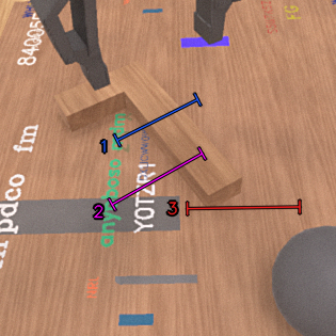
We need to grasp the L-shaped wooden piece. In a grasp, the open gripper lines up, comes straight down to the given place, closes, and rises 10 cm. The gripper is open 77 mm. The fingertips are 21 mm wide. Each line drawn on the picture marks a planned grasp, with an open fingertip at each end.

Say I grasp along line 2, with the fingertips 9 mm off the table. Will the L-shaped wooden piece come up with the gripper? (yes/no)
no
